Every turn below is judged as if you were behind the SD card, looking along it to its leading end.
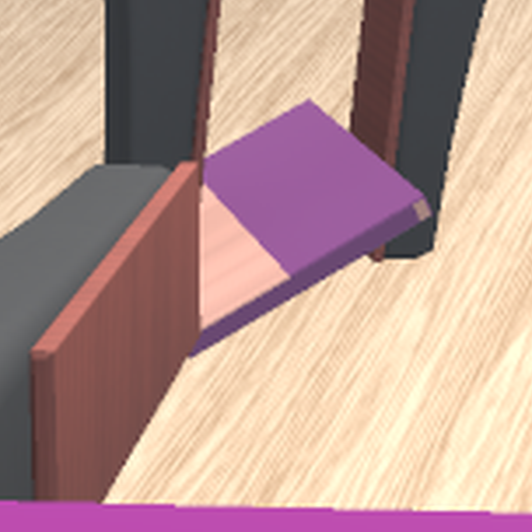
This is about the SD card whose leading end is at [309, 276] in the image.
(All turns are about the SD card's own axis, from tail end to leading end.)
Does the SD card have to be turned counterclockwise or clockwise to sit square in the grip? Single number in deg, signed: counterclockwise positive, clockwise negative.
32
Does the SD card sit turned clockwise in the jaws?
Yes
